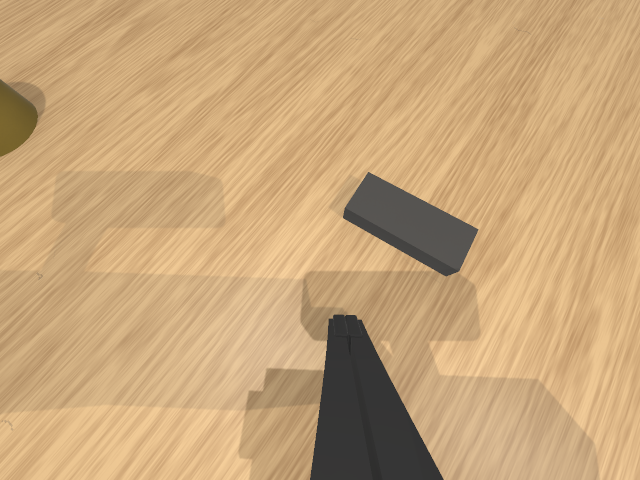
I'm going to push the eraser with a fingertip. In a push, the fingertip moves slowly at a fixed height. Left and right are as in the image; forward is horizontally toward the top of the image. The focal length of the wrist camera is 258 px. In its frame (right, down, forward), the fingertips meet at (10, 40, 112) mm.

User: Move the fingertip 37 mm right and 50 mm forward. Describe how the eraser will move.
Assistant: It slides, and turns counterclockwise by about 30° (seen from above).

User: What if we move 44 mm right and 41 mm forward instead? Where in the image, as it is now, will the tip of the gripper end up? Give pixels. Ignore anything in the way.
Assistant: (432, 243)
